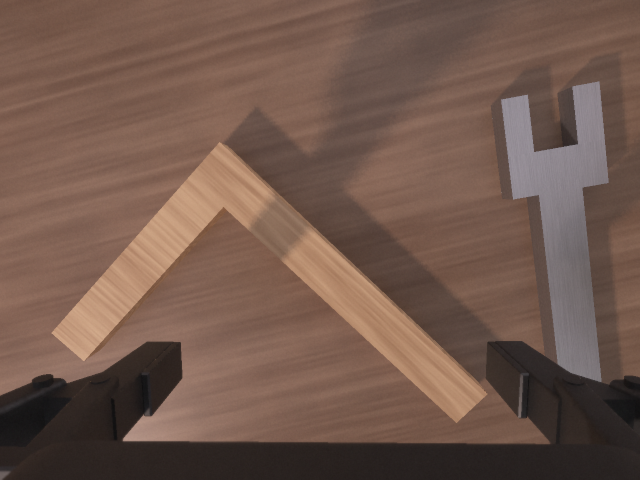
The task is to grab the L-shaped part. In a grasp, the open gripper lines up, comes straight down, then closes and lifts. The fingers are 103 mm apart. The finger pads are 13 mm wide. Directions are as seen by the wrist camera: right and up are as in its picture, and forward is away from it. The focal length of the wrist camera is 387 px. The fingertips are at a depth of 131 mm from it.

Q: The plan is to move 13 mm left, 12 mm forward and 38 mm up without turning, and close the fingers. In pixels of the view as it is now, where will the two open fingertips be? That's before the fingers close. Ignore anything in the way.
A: (158, 247) and (437, 245)

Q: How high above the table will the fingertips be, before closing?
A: 22 mm

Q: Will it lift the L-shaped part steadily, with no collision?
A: No.

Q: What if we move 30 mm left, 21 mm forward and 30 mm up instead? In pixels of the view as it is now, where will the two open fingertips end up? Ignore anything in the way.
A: (125, 268) and (385, 267)

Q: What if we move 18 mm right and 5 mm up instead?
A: (236, 345) and (541, 345)
